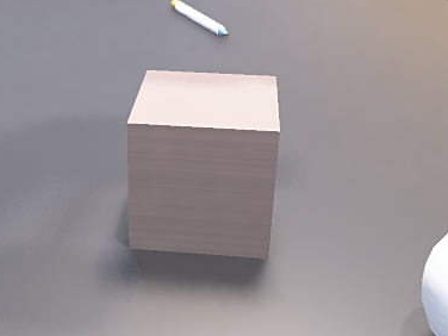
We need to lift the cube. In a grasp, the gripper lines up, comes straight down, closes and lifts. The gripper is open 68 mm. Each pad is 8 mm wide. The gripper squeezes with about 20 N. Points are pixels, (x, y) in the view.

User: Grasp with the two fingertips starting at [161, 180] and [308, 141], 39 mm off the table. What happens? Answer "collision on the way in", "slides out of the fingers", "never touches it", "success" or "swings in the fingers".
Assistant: slides out of the fingers
